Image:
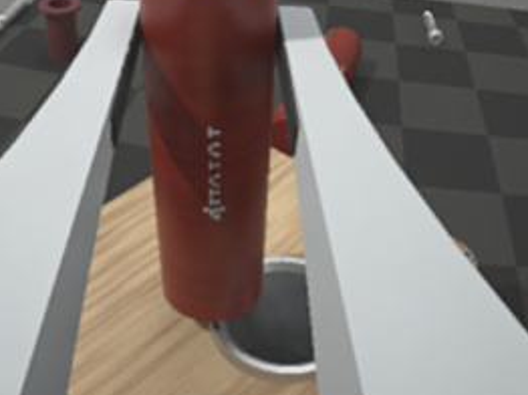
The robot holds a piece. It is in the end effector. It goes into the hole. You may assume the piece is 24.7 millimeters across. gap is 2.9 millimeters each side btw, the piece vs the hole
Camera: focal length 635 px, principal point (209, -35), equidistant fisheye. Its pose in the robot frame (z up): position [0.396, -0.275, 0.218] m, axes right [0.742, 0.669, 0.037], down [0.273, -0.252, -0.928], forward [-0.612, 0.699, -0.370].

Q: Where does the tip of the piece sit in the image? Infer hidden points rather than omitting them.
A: (212, 288)
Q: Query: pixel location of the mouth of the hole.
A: (286, 311)
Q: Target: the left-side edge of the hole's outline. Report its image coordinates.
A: (224, 304)
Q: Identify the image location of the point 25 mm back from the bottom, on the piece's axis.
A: (211, 218)
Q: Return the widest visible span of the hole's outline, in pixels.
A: 123
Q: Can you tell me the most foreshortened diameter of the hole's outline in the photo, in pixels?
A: 93
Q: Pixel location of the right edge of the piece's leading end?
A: (254, 291)
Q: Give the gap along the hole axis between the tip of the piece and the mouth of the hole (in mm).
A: 2.4
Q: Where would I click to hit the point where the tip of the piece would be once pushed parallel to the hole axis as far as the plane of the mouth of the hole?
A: (212, 293)
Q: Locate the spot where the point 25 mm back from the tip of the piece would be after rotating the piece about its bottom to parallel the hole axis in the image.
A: (216, 218)
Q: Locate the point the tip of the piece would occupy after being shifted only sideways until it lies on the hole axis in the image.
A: (287, 305)
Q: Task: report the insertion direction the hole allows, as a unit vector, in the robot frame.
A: [0.00, 0.00, -1.00]
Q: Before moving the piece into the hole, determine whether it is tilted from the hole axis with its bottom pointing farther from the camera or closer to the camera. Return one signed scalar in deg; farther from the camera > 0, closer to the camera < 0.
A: 0
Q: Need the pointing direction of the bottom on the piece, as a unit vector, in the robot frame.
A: [0.04, 0.03, -1.00]
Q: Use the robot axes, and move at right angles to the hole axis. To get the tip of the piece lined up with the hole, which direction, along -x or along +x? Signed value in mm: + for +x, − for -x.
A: 17.2
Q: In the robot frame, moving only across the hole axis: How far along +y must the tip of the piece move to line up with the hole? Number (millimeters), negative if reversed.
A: 8.0
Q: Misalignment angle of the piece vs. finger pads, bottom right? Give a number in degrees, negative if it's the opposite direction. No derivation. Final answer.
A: 3
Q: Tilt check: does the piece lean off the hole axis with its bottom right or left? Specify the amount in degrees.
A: 3° right
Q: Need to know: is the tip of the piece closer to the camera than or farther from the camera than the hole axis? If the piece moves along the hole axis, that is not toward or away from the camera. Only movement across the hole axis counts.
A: Farther
